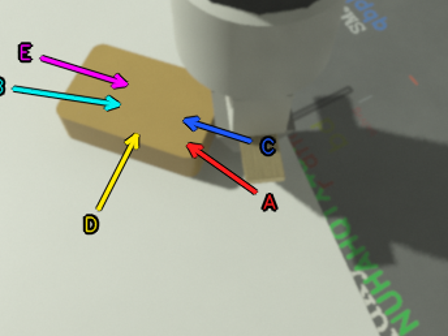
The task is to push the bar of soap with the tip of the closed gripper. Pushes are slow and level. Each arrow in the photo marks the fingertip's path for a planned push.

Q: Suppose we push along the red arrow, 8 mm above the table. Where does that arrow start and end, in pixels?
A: From (255, 191) to (189, 145)

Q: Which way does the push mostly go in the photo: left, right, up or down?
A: left

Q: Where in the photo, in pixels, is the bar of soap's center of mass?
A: (144, 108)

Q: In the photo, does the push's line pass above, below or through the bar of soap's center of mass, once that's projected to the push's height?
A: Through it

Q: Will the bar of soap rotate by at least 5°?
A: No.
